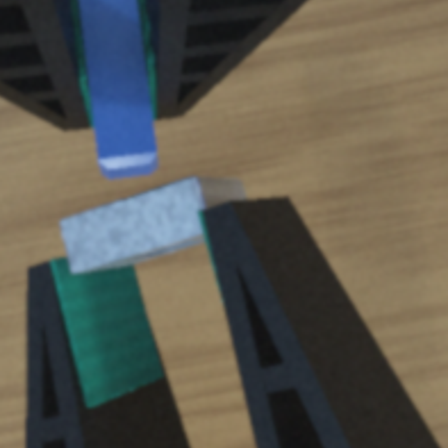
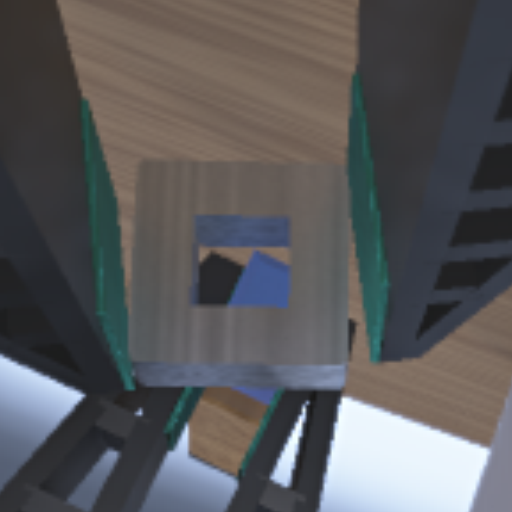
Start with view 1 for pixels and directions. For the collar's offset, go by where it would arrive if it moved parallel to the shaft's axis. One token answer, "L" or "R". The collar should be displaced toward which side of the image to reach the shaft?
L
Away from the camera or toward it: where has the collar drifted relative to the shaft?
Toward it
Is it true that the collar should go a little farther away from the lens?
Yes
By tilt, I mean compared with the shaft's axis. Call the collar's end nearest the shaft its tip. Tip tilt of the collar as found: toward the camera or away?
As found, the tip is tilted 6° toward the camera.
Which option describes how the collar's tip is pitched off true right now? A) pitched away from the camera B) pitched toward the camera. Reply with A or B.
B
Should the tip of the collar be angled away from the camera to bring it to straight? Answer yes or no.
yes
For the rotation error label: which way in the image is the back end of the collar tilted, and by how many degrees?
Right, 8°
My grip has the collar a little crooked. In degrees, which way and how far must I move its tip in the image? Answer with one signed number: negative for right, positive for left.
-8°
